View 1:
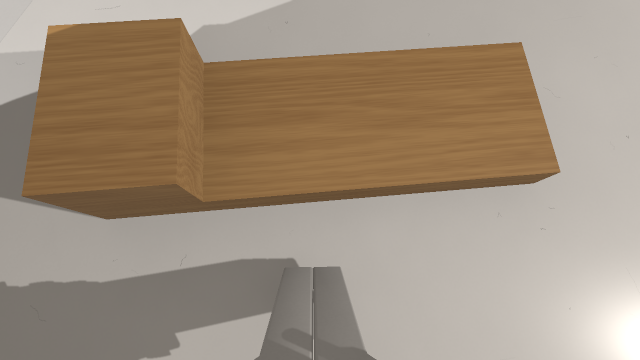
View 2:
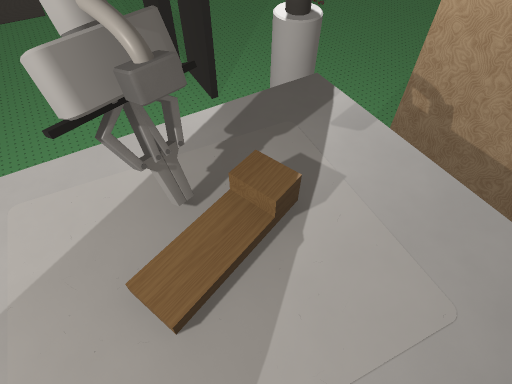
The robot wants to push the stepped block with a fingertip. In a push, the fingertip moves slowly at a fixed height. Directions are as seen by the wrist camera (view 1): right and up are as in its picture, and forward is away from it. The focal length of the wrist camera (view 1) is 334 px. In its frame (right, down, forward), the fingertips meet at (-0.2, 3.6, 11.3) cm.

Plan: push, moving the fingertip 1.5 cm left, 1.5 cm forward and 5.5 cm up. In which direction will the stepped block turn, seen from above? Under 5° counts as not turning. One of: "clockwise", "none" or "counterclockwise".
none

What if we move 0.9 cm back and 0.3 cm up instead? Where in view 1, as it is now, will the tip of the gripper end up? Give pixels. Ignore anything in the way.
(312, 286)

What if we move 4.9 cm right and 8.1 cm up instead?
(457, 48)
